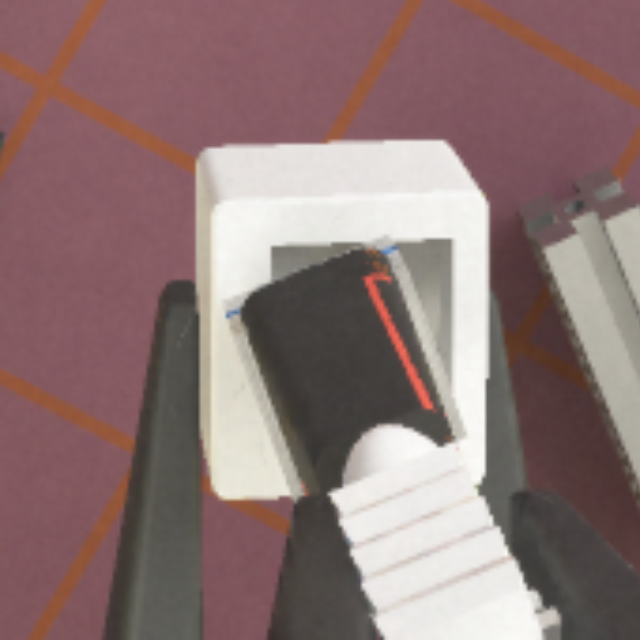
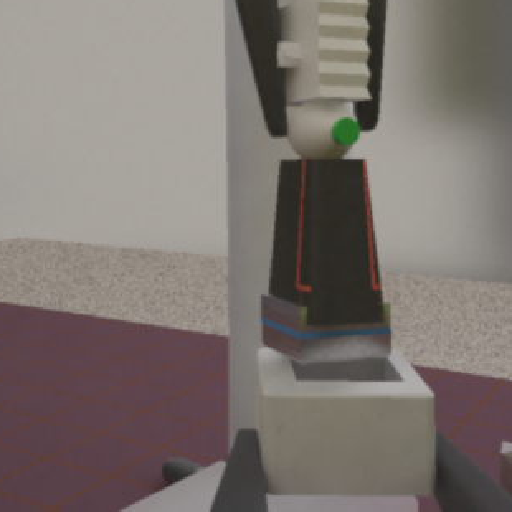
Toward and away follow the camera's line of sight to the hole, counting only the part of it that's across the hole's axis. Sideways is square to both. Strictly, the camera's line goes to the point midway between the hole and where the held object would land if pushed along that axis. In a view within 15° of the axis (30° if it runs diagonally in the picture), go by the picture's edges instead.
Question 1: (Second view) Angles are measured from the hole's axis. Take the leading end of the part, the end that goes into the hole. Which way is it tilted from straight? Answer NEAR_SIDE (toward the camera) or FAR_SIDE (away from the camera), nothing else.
NEAR_SIDE
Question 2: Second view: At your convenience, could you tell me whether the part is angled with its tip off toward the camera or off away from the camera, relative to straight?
Toward
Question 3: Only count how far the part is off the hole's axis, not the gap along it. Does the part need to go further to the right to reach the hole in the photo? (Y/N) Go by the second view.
Y
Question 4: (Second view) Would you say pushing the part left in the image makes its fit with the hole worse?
Yes
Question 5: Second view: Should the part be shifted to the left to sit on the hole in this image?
No
